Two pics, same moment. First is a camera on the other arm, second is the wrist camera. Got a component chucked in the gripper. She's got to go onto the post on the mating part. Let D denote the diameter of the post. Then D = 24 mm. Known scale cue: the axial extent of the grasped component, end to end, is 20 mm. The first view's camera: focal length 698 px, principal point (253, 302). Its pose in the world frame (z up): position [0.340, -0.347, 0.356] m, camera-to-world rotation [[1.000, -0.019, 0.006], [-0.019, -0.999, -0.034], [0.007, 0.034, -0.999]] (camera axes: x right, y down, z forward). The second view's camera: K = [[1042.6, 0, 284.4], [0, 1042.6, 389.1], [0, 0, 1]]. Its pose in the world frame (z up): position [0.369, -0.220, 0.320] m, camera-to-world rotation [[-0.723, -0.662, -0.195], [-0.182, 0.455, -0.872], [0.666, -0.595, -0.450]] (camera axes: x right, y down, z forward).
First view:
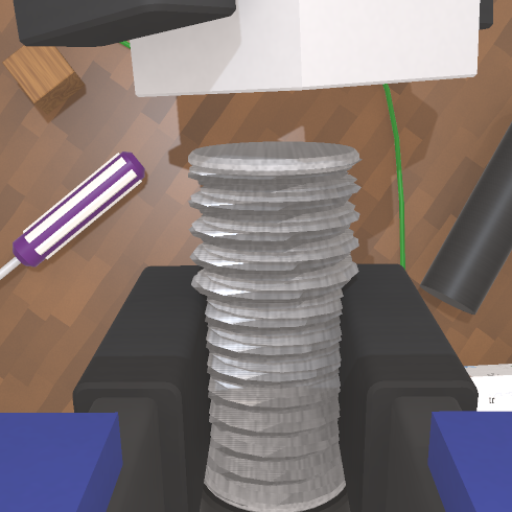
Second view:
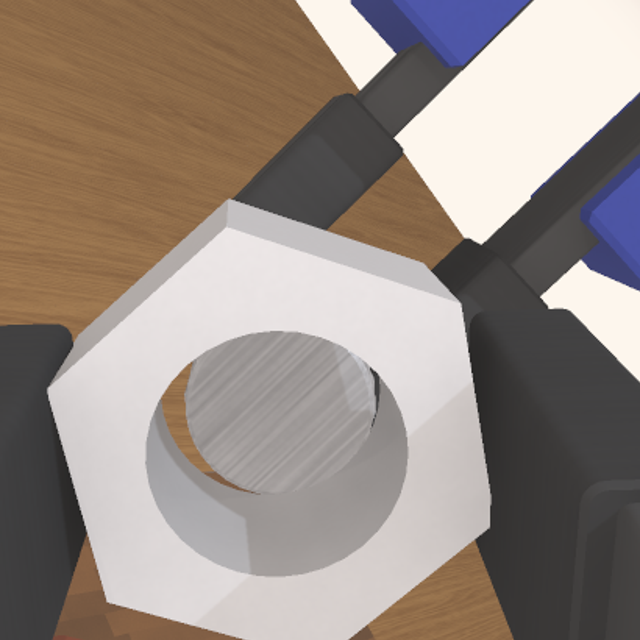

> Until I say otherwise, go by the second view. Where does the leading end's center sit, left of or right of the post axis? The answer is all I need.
left
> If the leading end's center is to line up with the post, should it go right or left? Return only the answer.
right
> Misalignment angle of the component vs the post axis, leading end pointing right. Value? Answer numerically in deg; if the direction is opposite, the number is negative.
-2
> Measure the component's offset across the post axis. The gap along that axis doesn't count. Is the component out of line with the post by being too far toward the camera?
Yes
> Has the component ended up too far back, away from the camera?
No
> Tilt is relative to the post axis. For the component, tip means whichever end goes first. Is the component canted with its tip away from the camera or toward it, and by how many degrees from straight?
Tip toward the camera, 2°
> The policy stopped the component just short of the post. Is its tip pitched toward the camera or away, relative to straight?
Its tip is pitched toward the camera.
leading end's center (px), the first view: (303, 85)
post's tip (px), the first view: (273, 149)
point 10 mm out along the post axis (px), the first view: (272, 71)
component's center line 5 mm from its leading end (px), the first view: (301, 43)
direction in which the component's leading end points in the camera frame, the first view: [0.06, 0.95, 0.31]
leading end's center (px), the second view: (270, 393)
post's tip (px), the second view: (280, 408)
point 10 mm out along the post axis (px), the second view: (280, 434)
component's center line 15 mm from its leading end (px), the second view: (275, 438)
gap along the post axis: 8.3 mm
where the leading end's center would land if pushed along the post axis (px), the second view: (270, 374)
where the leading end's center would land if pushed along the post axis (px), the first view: (302, 150)
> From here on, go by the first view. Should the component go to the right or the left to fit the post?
It should go to the left.
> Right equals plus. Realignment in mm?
-3.9 mm
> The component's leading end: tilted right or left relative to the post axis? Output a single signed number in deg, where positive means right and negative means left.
+2
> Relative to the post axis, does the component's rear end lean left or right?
left
